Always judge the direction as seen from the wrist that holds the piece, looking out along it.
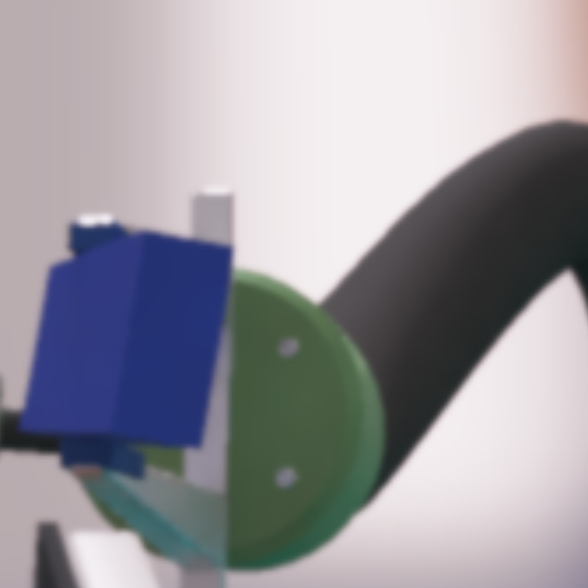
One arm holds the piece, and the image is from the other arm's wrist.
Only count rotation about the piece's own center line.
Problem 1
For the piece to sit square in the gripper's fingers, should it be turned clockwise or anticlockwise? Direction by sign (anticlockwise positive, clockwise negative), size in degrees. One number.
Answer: -7
